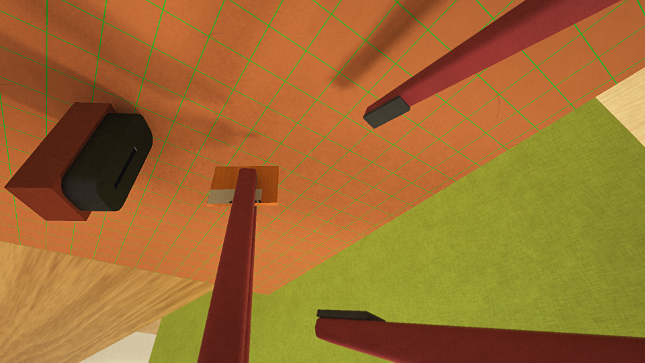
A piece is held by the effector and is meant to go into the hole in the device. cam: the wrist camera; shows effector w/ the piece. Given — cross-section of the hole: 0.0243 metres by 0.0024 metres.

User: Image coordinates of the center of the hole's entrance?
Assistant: (126, 167)
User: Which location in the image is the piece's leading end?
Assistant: (211, 185)
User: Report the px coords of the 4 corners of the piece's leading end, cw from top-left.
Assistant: (215, 166), (216, 169), (207, 206), (206, 203)
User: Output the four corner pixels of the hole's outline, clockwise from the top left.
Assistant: (134, 147), (136, 151), (116, 188), (114, 185)
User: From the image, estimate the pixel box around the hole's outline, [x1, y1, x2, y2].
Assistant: [114, 147, 136, 188]
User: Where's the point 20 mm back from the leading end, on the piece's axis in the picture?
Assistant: (253, 185)
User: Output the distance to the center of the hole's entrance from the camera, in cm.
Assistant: 17.2 cm
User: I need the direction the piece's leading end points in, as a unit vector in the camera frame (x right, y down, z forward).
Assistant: [-1.00, 0.01, -0.09]
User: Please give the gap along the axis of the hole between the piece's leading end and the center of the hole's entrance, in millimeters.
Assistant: 40.7
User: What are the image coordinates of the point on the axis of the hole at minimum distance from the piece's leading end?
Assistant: (212, 168)
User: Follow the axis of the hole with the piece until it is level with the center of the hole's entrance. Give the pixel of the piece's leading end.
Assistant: (125, 184)
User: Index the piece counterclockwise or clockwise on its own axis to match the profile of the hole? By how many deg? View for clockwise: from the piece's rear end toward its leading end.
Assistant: 3 degrees counterclockwise
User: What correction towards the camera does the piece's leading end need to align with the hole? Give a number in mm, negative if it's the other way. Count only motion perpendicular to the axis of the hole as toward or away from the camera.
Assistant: -0.7
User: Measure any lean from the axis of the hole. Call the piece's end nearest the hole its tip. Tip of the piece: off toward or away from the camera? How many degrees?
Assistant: Toward, 2°
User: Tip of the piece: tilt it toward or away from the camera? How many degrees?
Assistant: Away, 2°
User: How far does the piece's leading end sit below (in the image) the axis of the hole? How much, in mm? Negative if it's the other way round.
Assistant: 8.1
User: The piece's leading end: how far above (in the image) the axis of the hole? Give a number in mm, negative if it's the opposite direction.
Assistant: -8.1
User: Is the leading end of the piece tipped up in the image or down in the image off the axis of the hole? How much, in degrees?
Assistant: 2 degrees down
